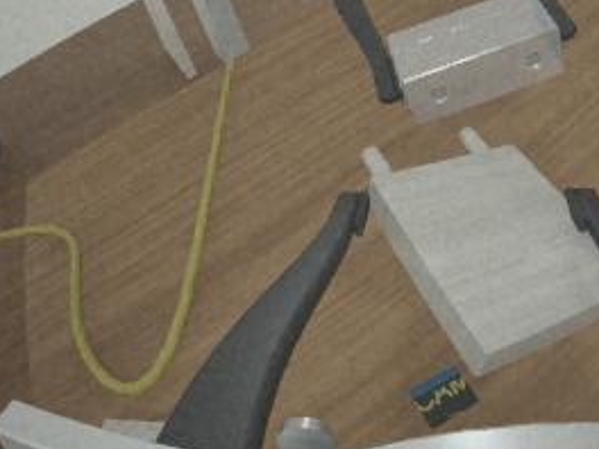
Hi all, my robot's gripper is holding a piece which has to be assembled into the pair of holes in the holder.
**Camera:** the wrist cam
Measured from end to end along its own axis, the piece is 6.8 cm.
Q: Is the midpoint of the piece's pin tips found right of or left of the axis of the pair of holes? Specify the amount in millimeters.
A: left, 25.1 mm
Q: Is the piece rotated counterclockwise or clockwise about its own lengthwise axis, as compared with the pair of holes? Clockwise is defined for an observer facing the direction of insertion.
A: clockwise
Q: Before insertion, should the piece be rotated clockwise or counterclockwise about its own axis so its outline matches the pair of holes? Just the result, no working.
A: counterclockwise
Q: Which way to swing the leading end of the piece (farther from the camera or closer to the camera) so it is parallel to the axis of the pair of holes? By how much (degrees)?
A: closer, 1°
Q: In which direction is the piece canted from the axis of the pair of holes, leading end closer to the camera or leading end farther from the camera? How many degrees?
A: farther, 1°
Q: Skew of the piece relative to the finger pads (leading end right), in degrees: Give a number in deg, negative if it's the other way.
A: -28
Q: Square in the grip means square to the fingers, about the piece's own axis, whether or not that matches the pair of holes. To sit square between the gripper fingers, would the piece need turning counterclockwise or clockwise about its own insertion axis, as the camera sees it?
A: Counterclockwise
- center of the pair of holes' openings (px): [486, 77]
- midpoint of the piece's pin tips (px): [419, 142]
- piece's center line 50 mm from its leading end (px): [518, 269]
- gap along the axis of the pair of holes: 14.8 mm
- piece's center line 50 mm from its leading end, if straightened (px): [466, 296]
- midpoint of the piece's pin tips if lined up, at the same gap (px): [502, 110]
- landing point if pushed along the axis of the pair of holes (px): [408, 107]
